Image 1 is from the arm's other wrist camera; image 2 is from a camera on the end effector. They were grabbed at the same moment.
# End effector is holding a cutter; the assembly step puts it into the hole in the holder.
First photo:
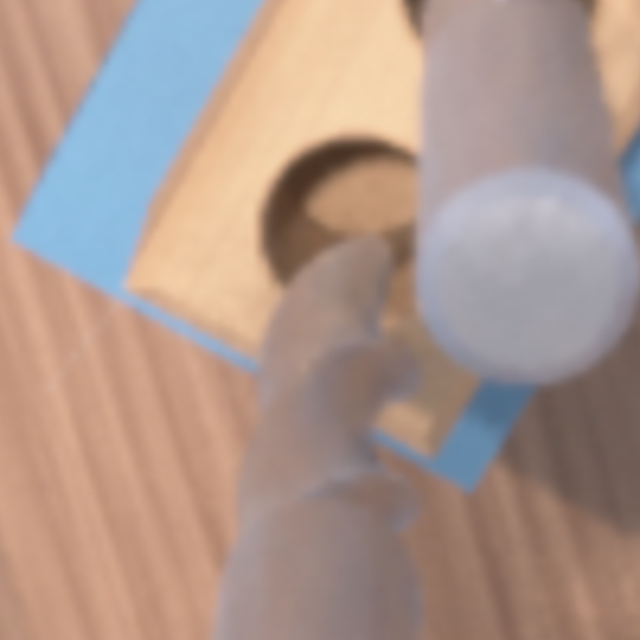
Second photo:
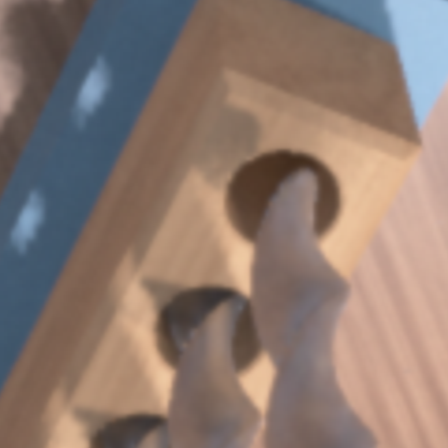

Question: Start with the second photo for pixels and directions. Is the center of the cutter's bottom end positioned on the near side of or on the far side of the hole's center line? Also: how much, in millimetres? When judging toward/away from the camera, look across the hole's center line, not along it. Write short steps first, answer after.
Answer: The second photo: leading end at (289, 209), hole at (282, 202)
The first photo: leading end at (346, 303), hole at (356, 232)
Let g be the gap along the axis, d the offset away from the second photo's camera, and s the offset to the right in the second photo
s ≈ 0.8 mm
In the second photo it looks 0.9 mm out along the axis: 0.51 g + 0.86 d = 0.9
In the first photo it looks 5.4 mm out along the axis: 0.24 g - 0.96 d + 0.12 s = 5.4
Solving: g = 7.8 mm, d = -3.6 mm
=> Near side, 3.6 mm
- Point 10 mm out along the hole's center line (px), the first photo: (354, 264)
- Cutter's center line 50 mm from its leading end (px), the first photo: (327, 510)
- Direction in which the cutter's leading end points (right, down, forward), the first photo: [0.09, -0.34, 0.94]
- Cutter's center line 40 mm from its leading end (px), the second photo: (315, 399)
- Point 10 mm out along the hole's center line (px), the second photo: (288, 243)
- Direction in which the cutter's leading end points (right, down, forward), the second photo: [-0.08, -0.46, 0.88]
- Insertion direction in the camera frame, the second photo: [-0.08, -0.46, 0.88]
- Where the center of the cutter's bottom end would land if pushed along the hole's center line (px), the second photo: (285, 177)
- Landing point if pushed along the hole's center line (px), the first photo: (348, 277)
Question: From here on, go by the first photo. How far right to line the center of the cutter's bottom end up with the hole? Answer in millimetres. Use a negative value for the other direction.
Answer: 0.5
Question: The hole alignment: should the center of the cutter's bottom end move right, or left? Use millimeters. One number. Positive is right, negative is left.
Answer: 0.5
